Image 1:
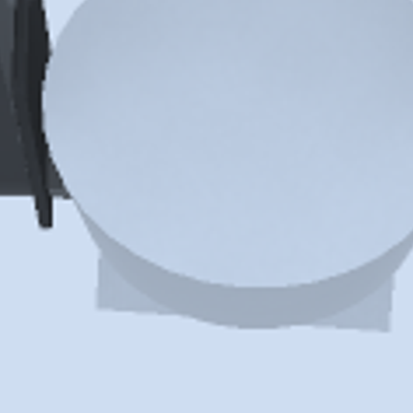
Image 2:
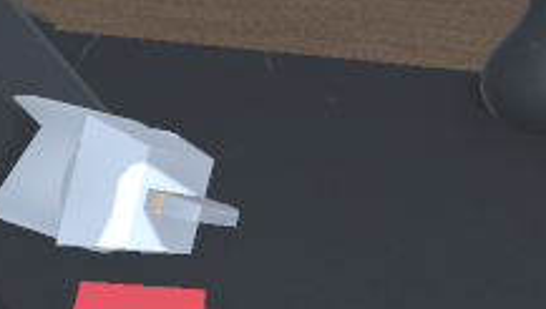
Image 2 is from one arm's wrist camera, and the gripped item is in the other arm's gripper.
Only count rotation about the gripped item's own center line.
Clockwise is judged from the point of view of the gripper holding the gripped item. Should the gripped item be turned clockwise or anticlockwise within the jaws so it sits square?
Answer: Anticlockwise
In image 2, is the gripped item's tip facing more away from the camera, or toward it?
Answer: Toward
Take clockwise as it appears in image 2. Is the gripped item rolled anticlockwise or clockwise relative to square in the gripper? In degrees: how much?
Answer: Anticlockwise, 4 degrees
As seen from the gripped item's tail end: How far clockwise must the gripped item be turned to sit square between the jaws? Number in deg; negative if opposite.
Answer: -4
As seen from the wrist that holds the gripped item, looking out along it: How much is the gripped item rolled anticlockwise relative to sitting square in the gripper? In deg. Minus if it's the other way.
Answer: -4
